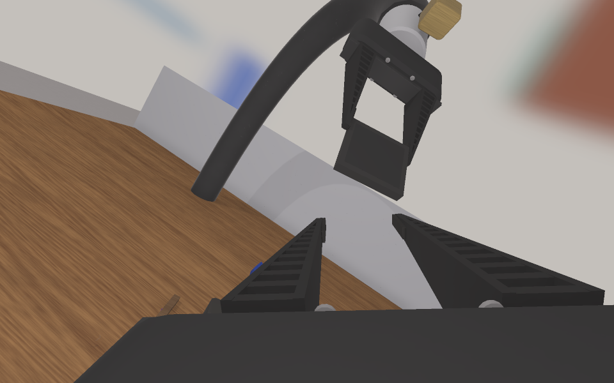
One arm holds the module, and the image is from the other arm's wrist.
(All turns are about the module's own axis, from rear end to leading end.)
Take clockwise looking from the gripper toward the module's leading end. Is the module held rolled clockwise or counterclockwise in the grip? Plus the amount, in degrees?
6 deg clockwise
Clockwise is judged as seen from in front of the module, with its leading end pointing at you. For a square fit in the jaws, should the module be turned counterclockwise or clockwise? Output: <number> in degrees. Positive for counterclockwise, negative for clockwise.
-6
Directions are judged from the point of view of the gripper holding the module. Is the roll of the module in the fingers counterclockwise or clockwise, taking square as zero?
clockwise
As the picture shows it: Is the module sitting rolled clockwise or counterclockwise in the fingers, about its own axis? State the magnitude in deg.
6 deg counterclockwise
